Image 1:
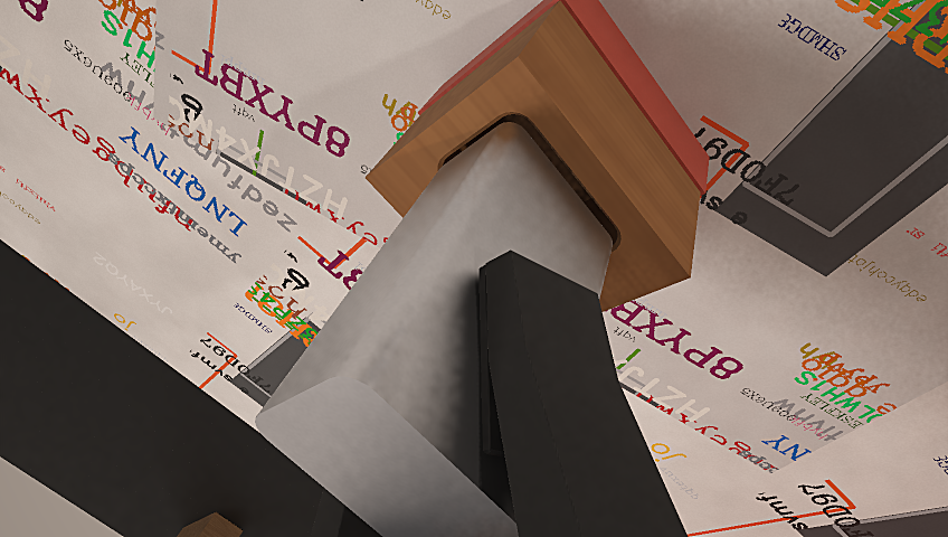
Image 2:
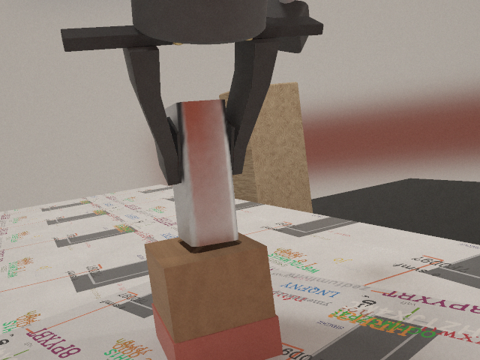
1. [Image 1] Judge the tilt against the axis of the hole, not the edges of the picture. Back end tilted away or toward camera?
toward
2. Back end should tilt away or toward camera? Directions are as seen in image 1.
away
